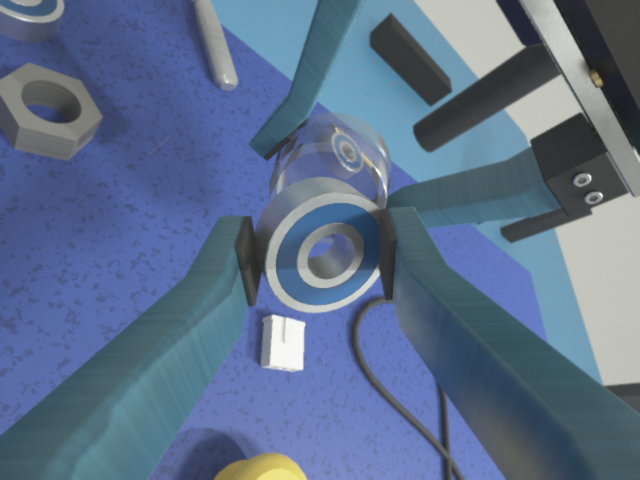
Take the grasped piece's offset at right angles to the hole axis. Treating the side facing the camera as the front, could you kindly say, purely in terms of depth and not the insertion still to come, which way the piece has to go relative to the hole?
Toward the back
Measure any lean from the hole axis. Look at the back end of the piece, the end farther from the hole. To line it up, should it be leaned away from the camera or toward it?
Away
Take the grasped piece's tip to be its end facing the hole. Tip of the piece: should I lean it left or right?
Right.
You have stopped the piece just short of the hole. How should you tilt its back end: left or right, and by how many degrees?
Left, 26.8°
